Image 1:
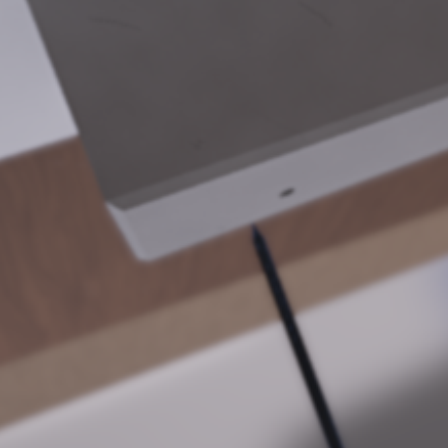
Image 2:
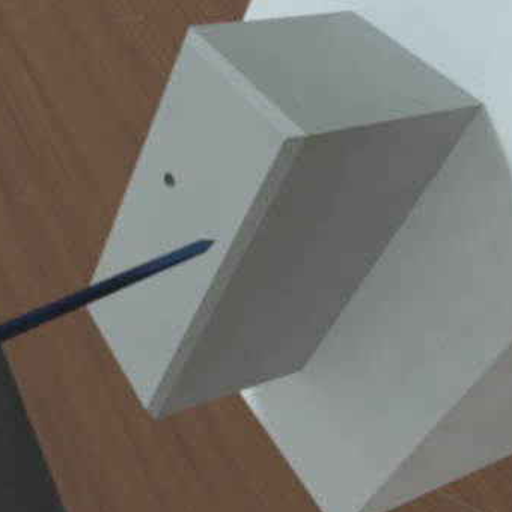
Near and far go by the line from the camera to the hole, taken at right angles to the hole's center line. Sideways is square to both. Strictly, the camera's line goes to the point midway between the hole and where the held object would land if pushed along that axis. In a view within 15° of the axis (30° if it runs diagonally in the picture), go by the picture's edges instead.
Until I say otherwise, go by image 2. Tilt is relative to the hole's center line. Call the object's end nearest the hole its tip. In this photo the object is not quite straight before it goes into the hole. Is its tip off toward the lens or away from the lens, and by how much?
Away from the lens, 9°
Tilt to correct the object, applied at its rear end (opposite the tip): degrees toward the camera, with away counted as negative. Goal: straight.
-9°
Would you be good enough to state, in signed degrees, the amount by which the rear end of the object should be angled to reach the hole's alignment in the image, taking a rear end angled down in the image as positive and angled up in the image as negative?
-6°
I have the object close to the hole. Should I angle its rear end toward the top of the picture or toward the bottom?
Top
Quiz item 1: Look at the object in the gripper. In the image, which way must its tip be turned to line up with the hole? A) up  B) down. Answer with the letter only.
B
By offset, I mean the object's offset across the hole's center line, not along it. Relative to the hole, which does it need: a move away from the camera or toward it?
away
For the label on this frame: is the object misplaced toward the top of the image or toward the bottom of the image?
Bottom
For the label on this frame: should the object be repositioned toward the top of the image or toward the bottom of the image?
Top
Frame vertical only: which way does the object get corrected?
Toward the top
